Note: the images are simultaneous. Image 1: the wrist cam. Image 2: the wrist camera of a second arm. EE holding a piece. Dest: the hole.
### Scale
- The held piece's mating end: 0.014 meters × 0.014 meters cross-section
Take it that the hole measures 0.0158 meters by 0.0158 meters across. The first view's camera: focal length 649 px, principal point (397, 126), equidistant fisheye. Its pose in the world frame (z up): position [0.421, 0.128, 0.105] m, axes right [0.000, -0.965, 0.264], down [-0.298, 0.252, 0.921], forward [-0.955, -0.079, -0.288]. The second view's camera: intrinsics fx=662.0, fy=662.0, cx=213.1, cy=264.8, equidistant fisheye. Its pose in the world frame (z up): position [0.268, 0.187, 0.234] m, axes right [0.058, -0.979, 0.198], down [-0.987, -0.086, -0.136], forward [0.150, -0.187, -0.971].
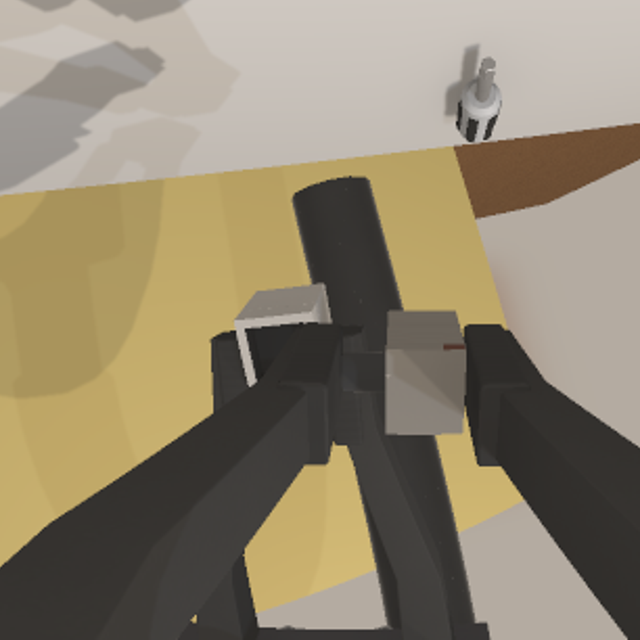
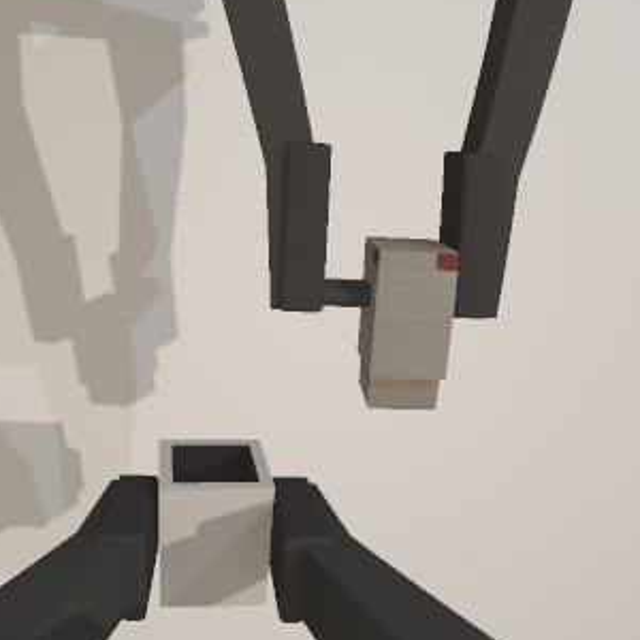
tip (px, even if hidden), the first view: (420, 337)
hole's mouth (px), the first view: (280, 353)
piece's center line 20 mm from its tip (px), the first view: (423, 370)
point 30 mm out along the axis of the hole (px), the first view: (256, 402)
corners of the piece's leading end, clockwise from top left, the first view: (393, 311), (449, 311), (447, 362), (392, 362)
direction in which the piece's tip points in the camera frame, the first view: [0.00, -0.03, 1.00]
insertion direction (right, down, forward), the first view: [0.00, -0.03, 1.00]
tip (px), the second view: (395, 397)
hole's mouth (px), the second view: (213, 462)
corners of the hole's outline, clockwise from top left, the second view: (172, 445), (248, 445), (258, 481), (174, 482)
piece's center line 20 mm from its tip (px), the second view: (405, 303)
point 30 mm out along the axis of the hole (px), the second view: (217, 316)
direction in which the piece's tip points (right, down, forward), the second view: [-0.03, 0.98, 0.18]
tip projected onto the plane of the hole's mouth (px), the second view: (389, 448)
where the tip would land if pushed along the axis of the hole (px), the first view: (419, 322)
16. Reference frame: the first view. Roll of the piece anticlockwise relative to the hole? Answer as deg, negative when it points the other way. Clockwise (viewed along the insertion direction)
-9.4
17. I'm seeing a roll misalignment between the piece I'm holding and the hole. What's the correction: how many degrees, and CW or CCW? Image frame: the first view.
9.4° CCW
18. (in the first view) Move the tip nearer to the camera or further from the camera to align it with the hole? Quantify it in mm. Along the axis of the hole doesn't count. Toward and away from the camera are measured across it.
17 mm further
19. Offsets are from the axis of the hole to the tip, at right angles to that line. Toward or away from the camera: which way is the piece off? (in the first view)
Toward the camera
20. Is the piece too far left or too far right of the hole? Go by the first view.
right
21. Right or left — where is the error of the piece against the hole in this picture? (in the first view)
Right
